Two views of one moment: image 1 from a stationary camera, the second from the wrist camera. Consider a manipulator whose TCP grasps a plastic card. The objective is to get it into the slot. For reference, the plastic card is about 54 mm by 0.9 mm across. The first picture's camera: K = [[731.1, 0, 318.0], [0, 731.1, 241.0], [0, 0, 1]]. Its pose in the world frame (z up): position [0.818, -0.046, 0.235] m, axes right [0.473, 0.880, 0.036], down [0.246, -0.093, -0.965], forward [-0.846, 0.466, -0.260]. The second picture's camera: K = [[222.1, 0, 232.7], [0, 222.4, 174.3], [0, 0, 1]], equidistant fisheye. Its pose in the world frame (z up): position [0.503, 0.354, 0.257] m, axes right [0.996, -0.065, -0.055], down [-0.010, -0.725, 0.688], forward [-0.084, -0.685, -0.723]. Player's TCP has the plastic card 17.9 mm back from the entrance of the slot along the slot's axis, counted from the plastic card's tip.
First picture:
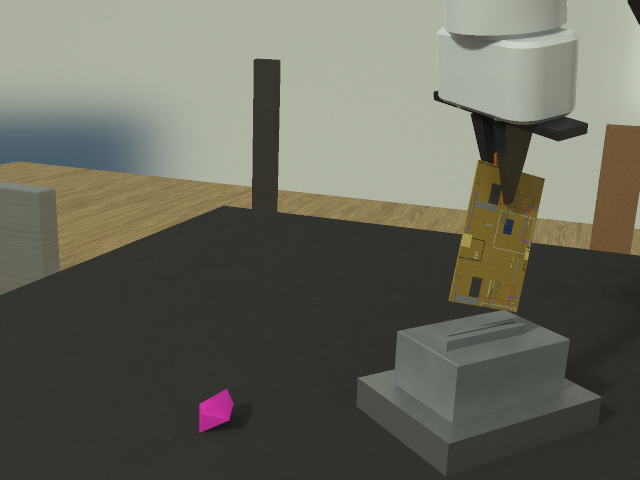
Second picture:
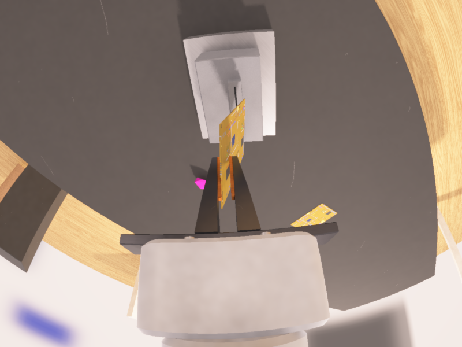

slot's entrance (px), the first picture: (481, 329)
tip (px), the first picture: (483, 307)
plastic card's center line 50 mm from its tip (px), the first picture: (500, 227)
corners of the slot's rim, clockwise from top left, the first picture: (447, 335), (511, 322), (513, 322), (449, 336)
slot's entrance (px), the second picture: (237, 112)
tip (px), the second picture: (244, 127)
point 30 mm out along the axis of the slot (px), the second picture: (235, 129)
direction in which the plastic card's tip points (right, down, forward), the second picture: [0.20, -0.47, 0.86]
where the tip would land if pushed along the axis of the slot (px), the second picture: (244, 118)
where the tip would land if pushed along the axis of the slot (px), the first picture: (480, 334)
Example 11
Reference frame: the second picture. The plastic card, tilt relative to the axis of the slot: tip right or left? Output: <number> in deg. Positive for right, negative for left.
8.7
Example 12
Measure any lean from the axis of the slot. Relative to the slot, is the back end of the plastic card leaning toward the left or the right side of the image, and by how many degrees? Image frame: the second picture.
Toward the left side, 8.7 degrees
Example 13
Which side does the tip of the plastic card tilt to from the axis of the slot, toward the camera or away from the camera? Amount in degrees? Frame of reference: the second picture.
away, 14.3°
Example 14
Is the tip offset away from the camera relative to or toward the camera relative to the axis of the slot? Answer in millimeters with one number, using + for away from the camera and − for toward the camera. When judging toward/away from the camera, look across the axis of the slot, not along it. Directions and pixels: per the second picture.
5
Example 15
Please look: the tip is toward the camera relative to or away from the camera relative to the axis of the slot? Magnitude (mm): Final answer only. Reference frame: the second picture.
away, 5 mm
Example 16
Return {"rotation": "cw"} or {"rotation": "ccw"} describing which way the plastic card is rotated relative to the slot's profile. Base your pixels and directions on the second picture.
{"rotation": "cw"}
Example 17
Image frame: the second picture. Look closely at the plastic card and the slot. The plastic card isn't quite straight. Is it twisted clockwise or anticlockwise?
clockwise
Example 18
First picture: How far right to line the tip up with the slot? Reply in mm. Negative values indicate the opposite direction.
0
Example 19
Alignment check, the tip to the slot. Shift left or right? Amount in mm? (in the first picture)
0 mm
